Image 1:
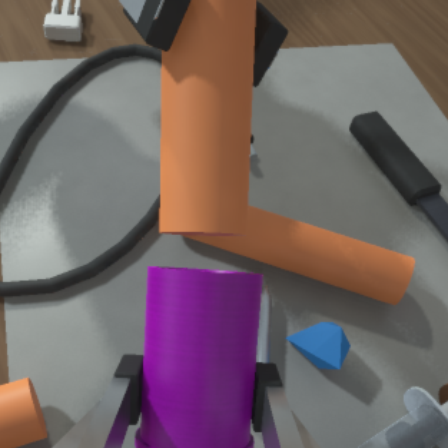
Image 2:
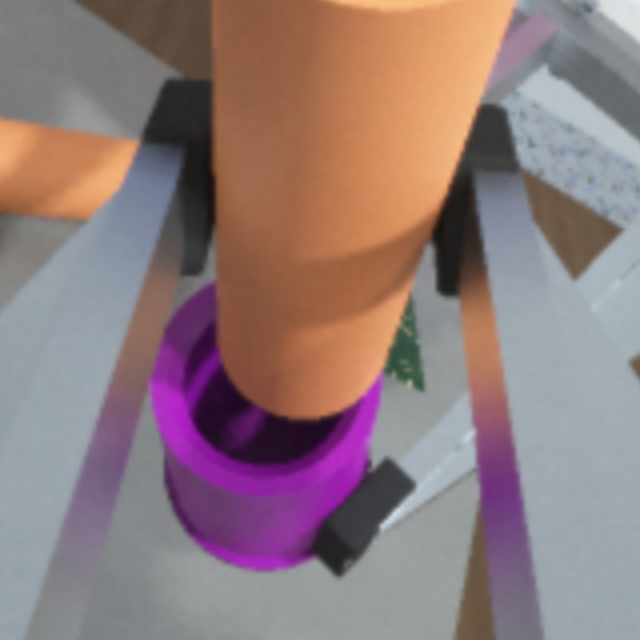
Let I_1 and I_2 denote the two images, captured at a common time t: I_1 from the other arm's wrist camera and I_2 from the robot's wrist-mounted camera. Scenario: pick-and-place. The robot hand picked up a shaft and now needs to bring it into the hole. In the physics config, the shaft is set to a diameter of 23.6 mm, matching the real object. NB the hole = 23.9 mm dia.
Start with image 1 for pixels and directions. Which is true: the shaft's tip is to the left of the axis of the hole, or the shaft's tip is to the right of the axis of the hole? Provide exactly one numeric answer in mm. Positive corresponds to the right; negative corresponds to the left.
-1.2

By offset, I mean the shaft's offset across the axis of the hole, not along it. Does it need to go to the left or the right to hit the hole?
right

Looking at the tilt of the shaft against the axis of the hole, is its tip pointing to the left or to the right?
right

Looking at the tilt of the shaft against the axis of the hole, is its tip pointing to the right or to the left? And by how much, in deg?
2° right

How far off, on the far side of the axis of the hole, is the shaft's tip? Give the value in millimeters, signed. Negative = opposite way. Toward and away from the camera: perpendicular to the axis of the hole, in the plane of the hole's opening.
-6.0

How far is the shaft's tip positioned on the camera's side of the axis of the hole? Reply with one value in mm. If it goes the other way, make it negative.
6.0
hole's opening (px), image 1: (205, 270)
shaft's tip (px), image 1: (203, 234)
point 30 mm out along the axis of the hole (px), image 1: (212, 160)
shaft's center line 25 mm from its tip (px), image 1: (205, 136)
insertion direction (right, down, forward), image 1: [-0.07, 0.98, 0.17]
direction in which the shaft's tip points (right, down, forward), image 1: [-0.03, 0.98, 0.17]
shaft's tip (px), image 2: (303, 332)
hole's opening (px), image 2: (266, 377)
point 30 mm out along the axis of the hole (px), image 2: (265, 307)
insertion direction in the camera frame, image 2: [-0.05, 0.50, 0.87]
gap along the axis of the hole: 9.8 mm
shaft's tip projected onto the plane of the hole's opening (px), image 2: (302, 353)
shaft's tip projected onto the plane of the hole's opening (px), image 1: (201, 270)
